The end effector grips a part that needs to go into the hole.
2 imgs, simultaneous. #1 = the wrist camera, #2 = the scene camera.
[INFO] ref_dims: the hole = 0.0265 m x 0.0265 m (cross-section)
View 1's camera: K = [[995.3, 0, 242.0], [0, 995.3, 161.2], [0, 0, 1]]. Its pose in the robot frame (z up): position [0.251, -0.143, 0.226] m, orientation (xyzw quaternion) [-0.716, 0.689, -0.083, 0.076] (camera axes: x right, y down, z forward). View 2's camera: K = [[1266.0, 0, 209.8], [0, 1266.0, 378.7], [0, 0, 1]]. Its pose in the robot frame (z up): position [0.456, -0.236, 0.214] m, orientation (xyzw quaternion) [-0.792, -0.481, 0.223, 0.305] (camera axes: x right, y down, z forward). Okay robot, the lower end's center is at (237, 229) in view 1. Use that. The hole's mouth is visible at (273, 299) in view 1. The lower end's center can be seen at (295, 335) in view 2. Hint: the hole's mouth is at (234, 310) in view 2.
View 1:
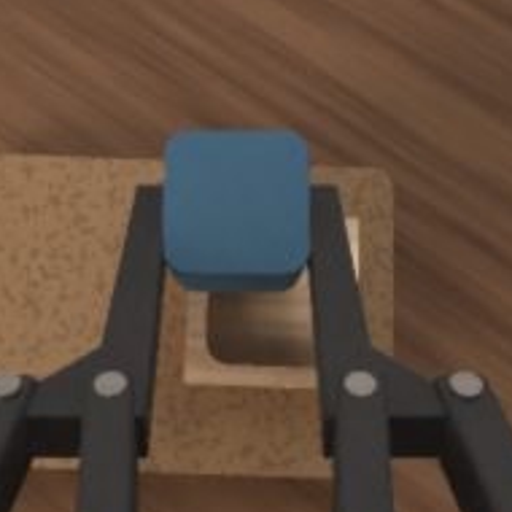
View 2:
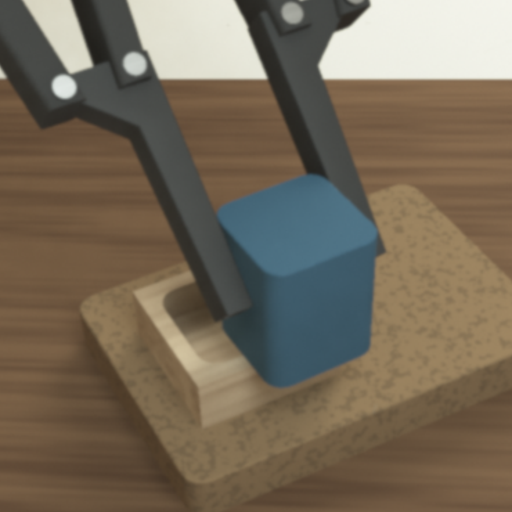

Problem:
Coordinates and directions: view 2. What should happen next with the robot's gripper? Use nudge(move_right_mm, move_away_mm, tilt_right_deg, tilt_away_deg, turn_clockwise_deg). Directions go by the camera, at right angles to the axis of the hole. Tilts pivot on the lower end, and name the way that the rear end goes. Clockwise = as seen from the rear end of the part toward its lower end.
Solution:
nudge(-13.0, 9.0, -1, 0, 2)
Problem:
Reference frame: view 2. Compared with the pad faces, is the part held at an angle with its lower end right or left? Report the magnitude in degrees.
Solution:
0°
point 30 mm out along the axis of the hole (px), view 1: (280, 283)
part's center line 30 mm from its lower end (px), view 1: (236, 202)
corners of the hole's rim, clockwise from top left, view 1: (210, 231), (339, 236), (337, 369), (204, 363)
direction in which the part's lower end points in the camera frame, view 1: [0.00, 0.23, 0.97]
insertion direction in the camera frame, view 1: [-0.01, 0.22, 0.97]
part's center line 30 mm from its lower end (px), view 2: (295, 225)
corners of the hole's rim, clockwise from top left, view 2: (155, 296), (259, 257), (316, 326), (206, 369)
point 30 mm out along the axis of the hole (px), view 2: (227, 202)
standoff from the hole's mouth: 0 mm
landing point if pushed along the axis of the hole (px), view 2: (295, 336)
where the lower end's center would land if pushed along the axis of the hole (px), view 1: (237, 229)
